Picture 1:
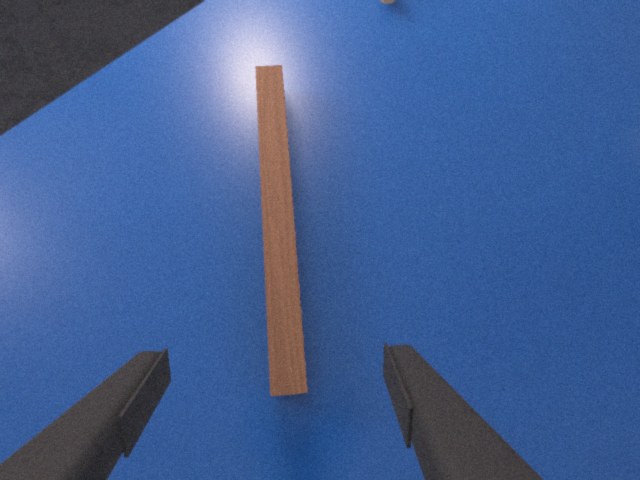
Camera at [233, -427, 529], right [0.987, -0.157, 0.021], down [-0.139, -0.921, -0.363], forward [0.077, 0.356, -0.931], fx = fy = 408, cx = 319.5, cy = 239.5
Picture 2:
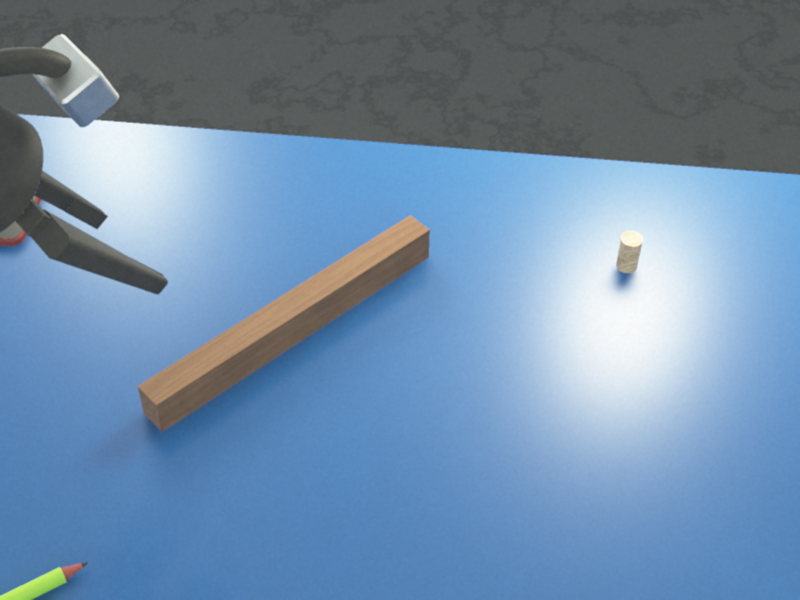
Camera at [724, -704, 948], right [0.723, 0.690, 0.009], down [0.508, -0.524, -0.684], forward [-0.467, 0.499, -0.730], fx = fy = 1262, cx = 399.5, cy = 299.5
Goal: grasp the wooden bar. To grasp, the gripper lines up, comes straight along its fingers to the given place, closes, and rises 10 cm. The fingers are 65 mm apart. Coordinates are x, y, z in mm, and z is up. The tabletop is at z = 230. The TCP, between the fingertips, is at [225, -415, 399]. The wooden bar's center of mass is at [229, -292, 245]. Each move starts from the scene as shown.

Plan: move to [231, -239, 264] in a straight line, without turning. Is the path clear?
Yes

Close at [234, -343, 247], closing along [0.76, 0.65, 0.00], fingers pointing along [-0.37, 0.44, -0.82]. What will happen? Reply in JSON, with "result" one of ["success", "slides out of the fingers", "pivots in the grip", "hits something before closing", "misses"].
{"result": "hits something before closing"}
